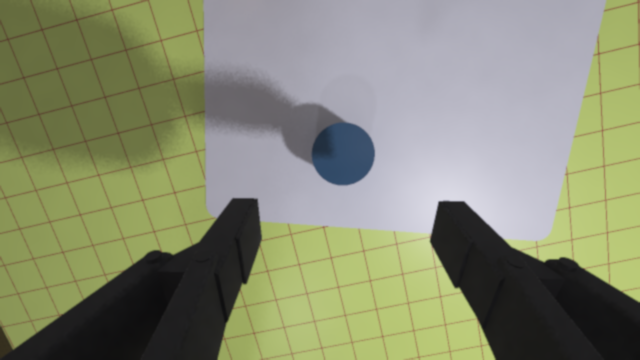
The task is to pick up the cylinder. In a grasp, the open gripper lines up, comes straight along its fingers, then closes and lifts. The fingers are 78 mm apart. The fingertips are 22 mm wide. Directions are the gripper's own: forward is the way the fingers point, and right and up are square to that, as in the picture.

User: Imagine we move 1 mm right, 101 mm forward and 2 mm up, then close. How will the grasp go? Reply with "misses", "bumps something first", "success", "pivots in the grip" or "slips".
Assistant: success

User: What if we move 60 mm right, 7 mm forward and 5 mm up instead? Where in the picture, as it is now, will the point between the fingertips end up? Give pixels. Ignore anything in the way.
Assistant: (477, 204)

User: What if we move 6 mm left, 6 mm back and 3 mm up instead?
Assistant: (333, 222)

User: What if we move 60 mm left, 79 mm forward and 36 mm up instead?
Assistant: (250, 105)

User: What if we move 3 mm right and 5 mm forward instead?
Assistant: (351, 214)
